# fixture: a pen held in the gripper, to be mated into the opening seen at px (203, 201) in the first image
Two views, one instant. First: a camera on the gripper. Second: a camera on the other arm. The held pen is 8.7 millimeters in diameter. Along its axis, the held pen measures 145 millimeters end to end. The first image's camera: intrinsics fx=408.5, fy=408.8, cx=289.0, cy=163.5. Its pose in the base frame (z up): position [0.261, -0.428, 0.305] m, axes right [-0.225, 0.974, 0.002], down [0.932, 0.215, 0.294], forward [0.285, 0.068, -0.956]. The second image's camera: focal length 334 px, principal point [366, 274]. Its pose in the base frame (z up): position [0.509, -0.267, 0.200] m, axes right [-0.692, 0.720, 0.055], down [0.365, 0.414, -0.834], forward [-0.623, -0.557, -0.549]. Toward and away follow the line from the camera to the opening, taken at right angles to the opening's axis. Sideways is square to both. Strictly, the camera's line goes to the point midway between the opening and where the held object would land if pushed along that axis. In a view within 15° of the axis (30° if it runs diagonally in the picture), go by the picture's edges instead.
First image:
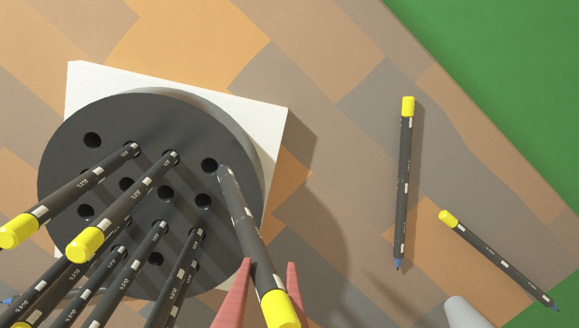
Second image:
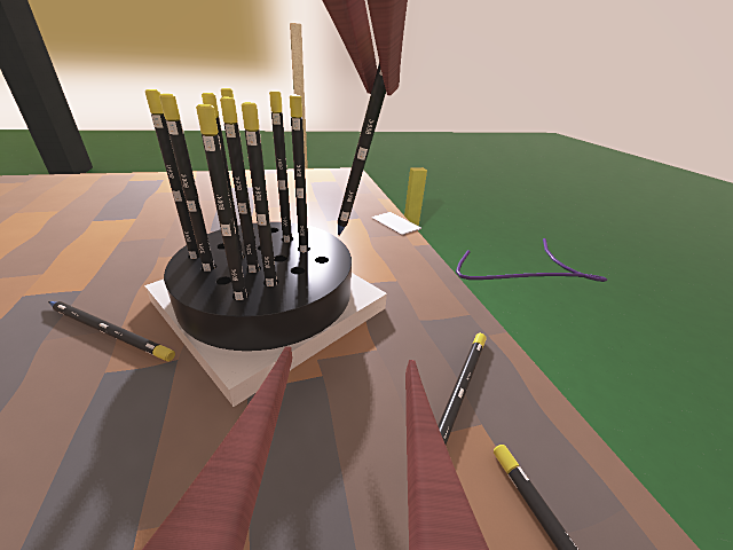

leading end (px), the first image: [221, 164]
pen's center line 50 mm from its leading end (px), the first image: [234, 197]
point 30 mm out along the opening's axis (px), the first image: [192, 220]
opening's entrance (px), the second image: [297, 270]
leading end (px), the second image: [338, 236]
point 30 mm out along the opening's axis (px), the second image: [295, 237]
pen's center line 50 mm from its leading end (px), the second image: [353, 183]
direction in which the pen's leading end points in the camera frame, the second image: [-0.27, 0.70, 0.66]
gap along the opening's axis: 23 mm
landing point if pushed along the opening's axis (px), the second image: [338, 260]
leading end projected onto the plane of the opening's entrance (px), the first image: [226, 154]
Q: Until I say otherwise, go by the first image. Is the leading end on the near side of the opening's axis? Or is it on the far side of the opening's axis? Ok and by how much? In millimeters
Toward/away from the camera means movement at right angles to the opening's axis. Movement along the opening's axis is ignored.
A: near side, 37 mm
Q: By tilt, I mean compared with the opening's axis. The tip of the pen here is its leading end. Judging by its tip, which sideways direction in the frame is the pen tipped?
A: Left
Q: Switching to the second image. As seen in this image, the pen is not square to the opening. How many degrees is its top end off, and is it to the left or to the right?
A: 11 degrees, to the right
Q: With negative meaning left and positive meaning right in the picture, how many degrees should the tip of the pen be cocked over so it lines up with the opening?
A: 11°
